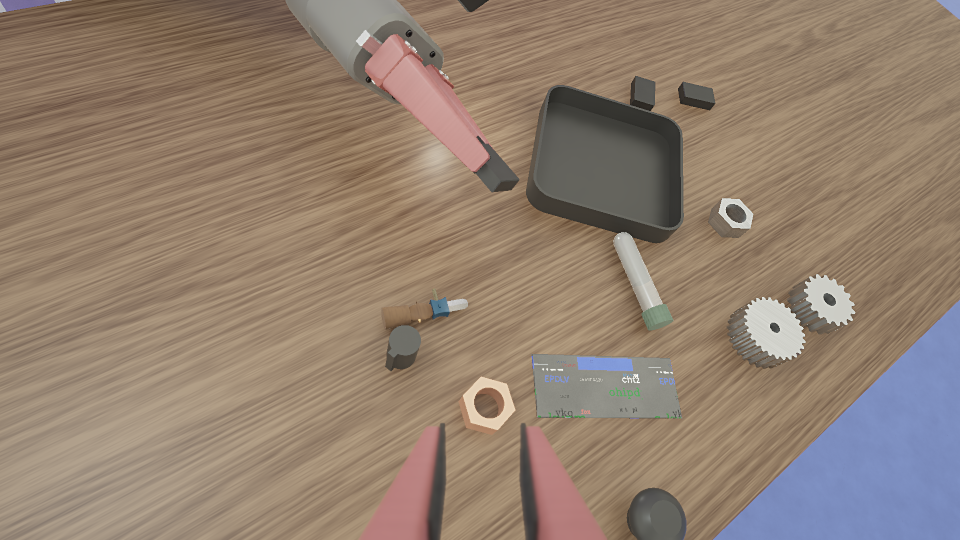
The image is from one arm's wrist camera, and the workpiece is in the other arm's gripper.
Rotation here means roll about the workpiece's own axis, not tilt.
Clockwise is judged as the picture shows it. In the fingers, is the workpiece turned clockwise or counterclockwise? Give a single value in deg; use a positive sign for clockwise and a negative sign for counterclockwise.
-19
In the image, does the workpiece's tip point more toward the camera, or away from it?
toward
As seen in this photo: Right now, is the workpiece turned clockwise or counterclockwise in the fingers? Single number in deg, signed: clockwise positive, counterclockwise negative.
-19
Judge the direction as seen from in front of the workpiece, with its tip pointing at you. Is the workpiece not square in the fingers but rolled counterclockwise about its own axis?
yes
